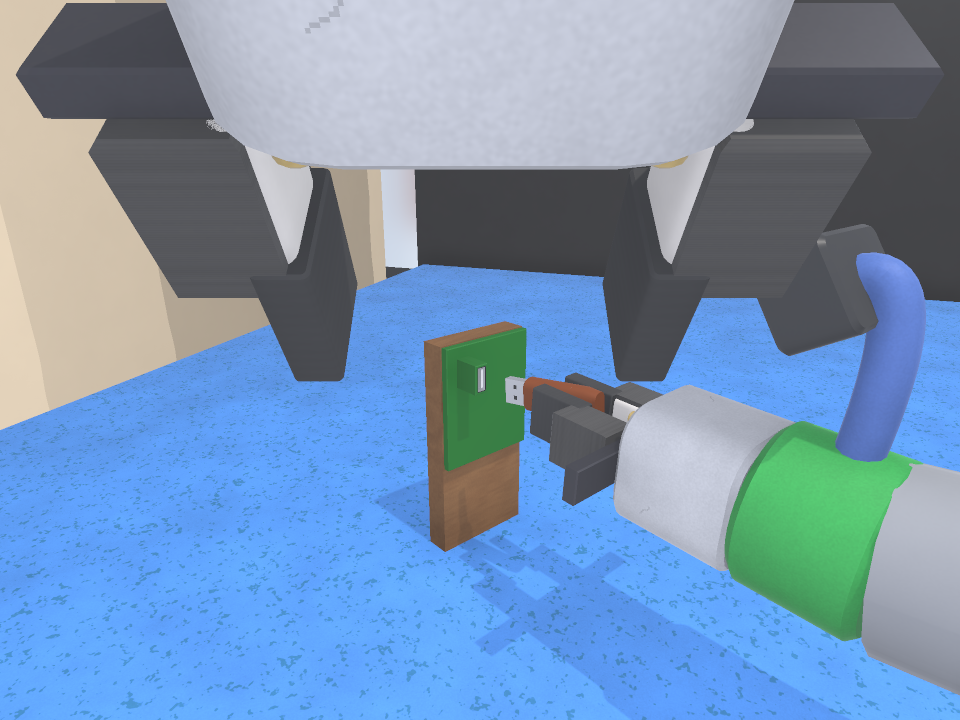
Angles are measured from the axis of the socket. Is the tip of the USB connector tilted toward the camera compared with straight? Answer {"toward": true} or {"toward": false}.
{"toward": true}

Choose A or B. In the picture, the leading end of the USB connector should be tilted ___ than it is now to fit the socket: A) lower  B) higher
B

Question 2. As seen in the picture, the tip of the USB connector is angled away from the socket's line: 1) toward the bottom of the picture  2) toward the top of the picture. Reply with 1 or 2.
1

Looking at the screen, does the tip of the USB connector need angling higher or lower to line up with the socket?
Higher

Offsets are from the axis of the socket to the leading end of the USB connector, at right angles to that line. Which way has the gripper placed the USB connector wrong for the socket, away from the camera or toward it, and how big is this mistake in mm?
Away from the camera, 2 mm.

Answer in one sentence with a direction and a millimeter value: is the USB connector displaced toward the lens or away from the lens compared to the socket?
It is displaced 2 mm away from the lens.
